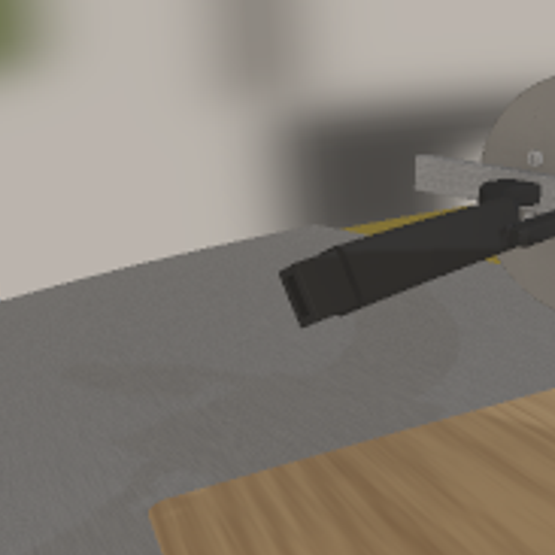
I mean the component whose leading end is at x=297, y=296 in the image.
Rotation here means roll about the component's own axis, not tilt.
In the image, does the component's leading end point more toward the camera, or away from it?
Toward
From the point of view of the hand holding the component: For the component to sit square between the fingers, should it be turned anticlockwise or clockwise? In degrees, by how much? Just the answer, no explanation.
Anticlockwise, 30 degrees
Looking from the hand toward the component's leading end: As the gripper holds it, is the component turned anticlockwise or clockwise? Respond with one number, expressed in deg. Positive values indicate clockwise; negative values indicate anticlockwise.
30
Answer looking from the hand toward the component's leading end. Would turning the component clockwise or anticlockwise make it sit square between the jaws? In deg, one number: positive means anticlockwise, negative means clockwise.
30
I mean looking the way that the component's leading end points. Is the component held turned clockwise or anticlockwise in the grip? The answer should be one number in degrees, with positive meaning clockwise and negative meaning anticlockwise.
30
